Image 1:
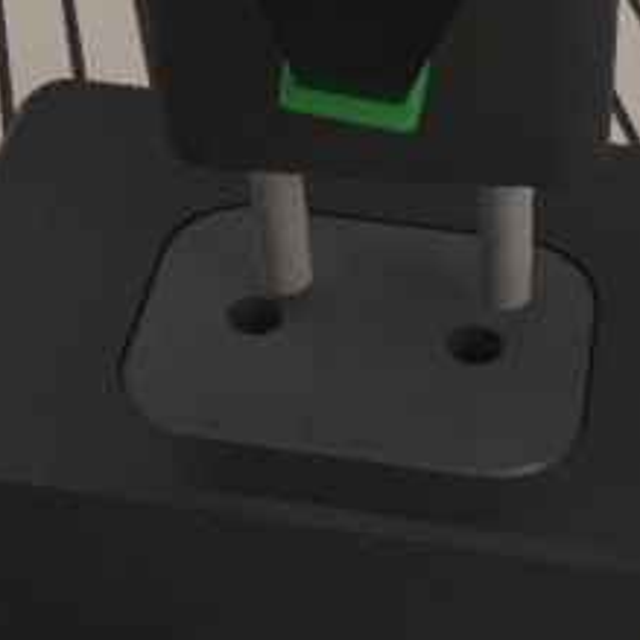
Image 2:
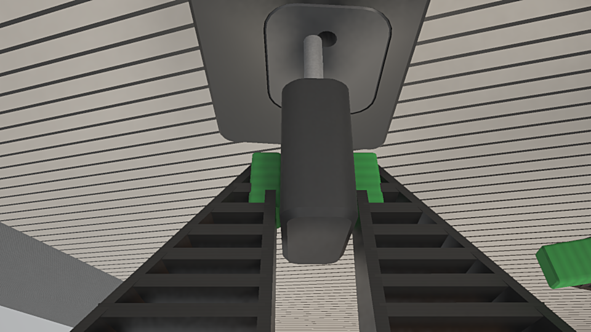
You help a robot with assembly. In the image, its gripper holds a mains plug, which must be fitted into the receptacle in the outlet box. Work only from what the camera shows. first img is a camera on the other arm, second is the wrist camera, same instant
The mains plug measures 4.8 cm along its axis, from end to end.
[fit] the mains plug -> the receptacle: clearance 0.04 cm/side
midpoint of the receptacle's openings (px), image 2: (324, 66)
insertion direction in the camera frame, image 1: [-0.02, 0.74, 0.67]
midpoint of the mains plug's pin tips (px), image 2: (311, 66)
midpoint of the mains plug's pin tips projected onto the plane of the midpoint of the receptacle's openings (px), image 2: (311, 60)
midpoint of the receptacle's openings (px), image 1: (364, 329)
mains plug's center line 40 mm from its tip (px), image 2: (314, 208)
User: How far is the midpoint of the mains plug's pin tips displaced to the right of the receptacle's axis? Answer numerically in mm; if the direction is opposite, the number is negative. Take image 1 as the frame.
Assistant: 2
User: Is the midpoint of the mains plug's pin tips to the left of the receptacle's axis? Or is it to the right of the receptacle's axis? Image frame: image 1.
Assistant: right
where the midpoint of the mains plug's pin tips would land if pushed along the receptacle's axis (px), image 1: (393, 307)
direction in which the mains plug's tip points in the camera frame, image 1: [0.07, 0.70, 0.71]
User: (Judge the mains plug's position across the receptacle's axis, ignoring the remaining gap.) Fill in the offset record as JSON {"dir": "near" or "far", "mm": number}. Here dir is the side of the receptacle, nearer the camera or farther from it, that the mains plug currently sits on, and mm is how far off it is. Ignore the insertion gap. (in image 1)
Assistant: {"dir": "far", "mm": 3}
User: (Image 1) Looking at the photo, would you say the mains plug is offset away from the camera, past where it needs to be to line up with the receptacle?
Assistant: Yes
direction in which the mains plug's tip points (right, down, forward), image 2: [0.00, -0.88, 0.47]
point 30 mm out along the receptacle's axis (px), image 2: (320, 160)
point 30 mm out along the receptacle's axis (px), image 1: (381, 31)
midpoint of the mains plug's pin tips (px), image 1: (394, 289)
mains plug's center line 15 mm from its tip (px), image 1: (388, 154)
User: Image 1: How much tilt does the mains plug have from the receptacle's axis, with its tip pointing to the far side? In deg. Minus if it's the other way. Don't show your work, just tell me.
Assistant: 3
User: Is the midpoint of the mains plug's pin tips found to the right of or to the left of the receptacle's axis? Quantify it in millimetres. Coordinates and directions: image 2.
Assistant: left, 3 mm
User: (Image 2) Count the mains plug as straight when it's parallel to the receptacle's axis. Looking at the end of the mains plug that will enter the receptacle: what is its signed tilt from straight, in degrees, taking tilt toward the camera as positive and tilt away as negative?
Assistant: 5°
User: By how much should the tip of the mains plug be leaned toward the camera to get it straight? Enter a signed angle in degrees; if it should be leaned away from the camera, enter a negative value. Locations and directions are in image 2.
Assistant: -5°
